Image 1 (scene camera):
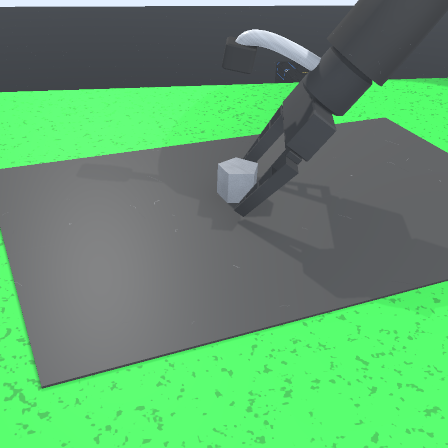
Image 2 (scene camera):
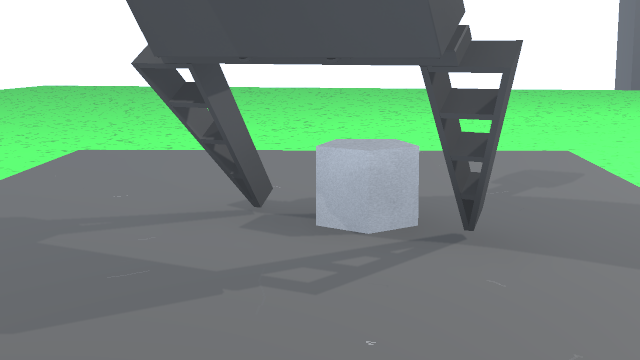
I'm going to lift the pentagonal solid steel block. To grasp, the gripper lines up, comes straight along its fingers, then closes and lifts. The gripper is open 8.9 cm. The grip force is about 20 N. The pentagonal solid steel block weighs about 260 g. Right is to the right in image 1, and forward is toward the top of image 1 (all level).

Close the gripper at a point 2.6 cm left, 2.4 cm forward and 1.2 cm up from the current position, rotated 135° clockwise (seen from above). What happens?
A finger hits the pentagonal solid steel block on the way in.
